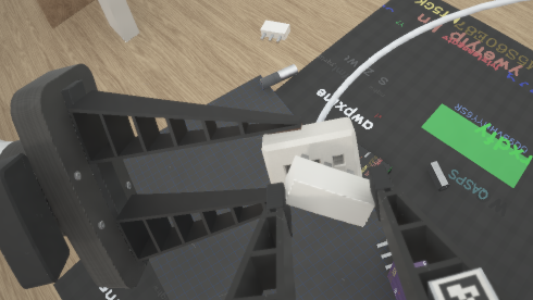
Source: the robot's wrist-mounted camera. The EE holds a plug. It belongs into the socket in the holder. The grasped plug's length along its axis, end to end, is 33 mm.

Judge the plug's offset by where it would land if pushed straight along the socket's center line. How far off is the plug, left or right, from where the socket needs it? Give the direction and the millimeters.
5.9 mm right
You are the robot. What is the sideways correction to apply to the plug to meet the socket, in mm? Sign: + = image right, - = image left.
-5.9 mm
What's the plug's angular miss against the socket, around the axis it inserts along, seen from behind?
32.1 degrees clockwise
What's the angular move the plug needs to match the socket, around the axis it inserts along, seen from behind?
32.1 degrees counterclockwise
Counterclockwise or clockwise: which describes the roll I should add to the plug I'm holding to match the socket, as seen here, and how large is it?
Counterclockwise, 32.1°.
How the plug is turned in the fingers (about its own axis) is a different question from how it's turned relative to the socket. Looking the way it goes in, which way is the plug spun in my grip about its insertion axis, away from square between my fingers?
Clockwise
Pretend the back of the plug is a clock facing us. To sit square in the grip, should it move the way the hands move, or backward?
It should move backward, 30.9°.
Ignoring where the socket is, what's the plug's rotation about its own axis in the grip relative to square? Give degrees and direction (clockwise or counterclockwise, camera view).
30.9° clockwise
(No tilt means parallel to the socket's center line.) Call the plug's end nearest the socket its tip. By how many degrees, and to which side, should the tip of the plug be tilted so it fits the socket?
3.1° to the left
